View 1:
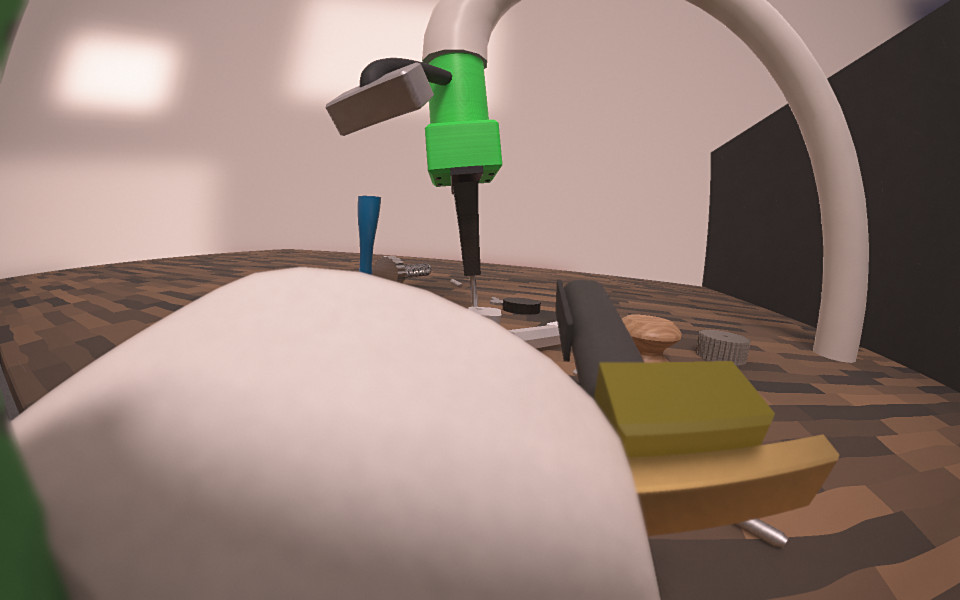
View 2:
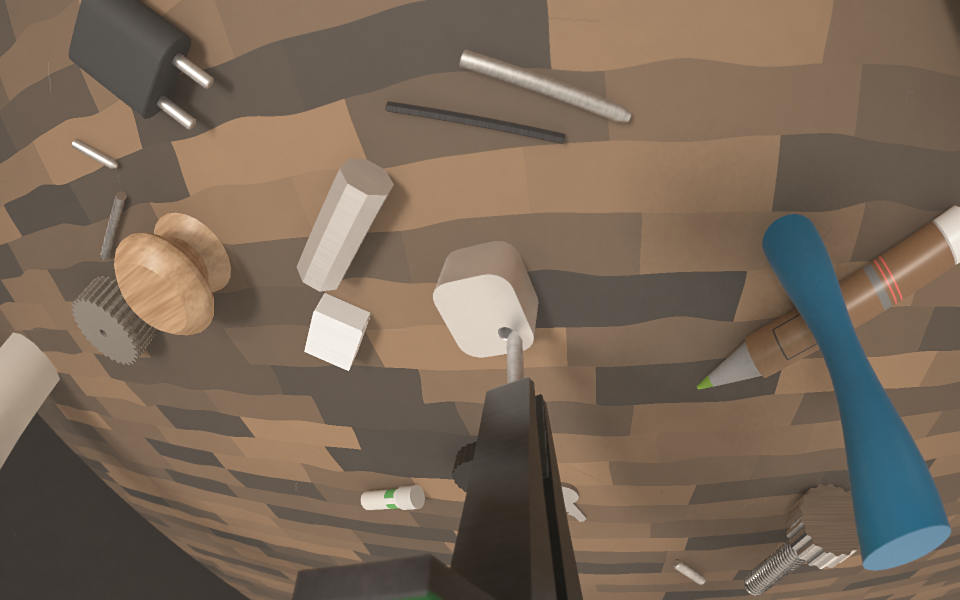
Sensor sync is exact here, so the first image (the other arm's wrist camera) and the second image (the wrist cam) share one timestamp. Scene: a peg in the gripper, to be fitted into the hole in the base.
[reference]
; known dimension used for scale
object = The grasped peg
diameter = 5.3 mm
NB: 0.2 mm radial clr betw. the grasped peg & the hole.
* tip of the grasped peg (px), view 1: (475, 306)
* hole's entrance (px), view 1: (479, 308)
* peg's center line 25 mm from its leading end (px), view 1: (472, 278)
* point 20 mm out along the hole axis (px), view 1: (480, 286)
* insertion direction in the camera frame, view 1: [-0.07, 0.98, 0.17]
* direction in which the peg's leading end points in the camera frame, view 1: [0.08, 0.98, 0.16]
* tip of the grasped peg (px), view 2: (514, 334)
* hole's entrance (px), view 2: (505, 333)
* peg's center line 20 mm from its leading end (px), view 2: (515, 376)
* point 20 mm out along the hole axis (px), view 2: (497, 376)
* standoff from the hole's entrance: 0.0018 m
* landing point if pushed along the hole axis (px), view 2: (514, 331)
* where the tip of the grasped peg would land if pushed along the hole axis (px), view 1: (475, 308)
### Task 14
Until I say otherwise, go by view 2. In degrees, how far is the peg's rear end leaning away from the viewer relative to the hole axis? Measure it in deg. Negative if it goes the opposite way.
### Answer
-4
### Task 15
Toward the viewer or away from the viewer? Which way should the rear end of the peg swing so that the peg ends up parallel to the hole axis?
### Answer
away
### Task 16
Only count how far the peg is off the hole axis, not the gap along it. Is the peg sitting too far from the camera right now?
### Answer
No
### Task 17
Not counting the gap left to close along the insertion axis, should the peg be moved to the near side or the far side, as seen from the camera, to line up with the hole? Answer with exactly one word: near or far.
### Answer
far
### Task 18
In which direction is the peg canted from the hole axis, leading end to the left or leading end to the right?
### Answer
left
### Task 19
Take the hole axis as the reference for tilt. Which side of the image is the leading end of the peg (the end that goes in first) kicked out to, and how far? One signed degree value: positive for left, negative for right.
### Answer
8°
